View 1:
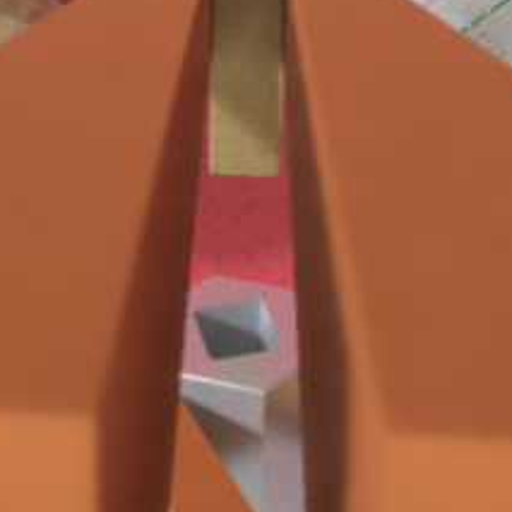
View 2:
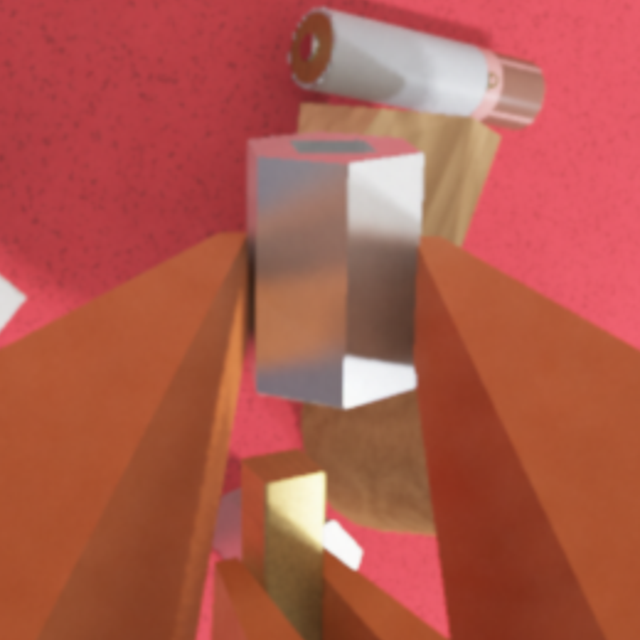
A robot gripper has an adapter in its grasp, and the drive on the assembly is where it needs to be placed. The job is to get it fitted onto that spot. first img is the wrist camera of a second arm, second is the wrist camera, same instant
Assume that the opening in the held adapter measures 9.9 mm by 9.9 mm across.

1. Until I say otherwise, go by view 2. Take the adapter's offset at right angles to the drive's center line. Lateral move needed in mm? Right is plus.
-6.2 mm

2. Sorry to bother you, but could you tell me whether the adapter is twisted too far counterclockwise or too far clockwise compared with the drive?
Clockwise

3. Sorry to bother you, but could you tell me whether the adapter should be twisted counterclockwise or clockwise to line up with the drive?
Counterclockwise

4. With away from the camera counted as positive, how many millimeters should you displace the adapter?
11.6 mm

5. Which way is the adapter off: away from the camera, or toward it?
toward

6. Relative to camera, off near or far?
Near
